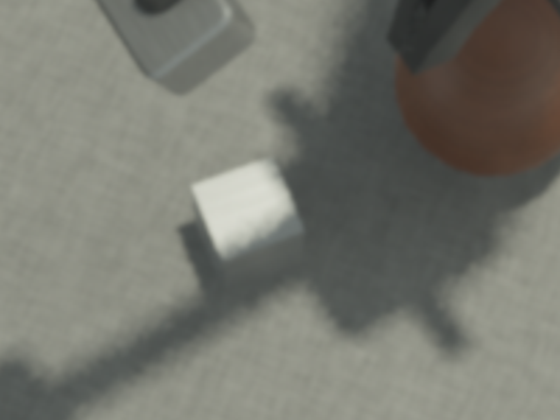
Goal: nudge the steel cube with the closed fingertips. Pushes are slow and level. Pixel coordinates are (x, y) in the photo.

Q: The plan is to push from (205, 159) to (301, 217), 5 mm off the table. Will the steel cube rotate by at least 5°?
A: Yes
